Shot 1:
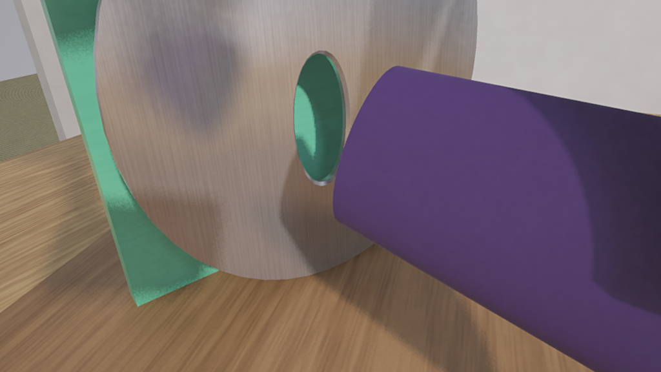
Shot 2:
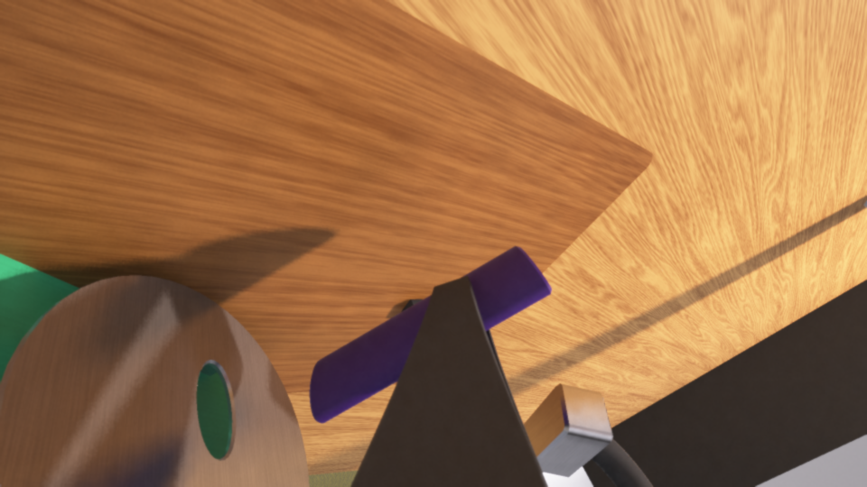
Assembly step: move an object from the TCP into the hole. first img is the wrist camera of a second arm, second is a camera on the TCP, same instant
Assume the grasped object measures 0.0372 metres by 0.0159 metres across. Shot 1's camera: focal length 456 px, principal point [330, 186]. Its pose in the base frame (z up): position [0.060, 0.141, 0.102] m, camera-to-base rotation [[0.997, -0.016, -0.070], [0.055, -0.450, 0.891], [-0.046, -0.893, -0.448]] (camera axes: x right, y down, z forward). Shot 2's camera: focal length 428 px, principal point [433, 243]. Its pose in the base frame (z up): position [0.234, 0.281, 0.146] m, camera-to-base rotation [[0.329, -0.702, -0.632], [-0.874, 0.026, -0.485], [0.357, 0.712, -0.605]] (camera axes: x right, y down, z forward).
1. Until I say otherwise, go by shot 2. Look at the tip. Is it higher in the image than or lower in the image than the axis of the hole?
Lower
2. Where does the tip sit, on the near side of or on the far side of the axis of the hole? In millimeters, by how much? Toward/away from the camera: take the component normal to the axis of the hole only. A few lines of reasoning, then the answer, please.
Shot 2: tip at [320, 390], hole at [217, 406]
Shot 1: tip at [366, 145], hole at [323, 122]
Let g be the gap along the axis, d the offset away from shot 2's camera, and s the offset downward in shot 2
s ≈ 14.2 mm
In shot 2 it looks 36.2 mm out along the axis: 0.82 g + 0.57 d - 0.02 s = 36.2
In shot 1 it looks 1.3 mm across the axis (down is positive): 0.86 d - 0.51 s = 1.3
Solving: g = 37.6 mm, d = 9.9 mm
Answer: Far side, 9.9 mm
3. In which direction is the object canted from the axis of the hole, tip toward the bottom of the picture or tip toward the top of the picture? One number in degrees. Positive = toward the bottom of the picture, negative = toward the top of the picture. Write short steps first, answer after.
Tip at [320, 390]
50 mm back along its center line: [421, 331]
If it were straight, that would be at [423, 334]
The difference has a component of 3.5 px toward the top of the picture
At about 2.44 px/mm, that's 3.5 / 2.44 = 1.4 mm
Its rear end leans asin(1.4 / 50) = 2° that way, so its tip points toward the bottom of the picture
Answer: 2
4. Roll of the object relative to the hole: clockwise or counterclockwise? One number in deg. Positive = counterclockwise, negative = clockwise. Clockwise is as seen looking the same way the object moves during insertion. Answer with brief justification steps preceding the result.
Across its tip, its midline runs from [310, 379] to [329, 400]
Matched to the hole, that would run from [311, 386] to [329, 393]
So it's rolled about 30° clockwise
Answer: -30
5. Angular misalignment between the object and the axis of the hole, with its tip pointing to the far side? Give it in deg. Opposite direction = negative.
2
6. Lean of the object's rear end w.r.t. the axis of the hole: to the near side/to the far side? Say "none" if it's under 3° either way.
none
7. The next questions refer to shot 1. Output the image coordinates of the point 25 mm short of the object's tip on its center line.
[460, 180]
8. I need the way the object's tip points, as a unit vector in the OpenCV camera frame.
[-0.64, -0.33, 0.69]
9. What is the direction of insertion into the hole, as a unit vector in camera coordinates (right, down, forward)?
[-0.61, -0.33, 0.72]
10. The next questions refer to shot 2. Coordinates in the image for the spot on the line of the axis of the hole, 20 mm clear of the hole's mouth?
[258, 384]
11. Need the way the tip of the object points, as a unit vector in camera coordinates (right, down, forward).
[-0.86, 0.51, 0.07]
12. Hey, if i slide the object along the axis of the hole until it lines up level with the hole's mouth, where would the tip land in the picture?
[244, 430]
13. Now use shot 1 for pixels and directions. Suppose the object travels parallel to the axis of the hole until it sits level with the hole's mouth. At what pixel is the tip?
[277, 110]
